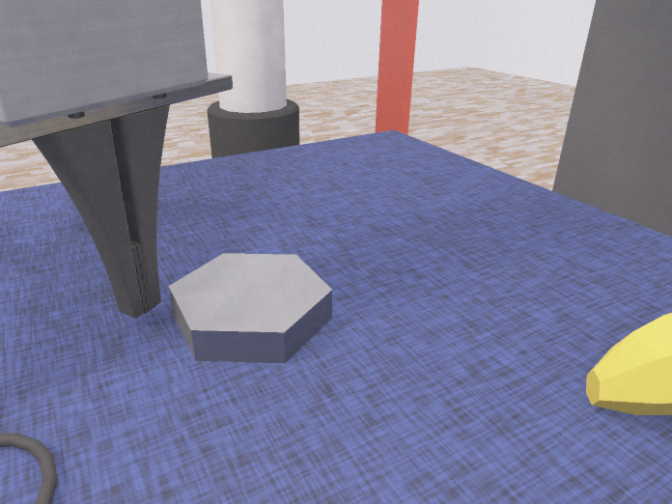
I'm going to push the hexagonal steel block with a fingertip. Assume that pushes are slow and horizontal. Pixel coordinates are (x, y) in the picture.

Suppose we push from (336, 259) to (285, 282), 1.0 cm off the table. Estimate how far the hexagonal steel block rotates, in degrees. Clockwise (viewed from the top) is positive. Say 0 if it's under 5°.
0
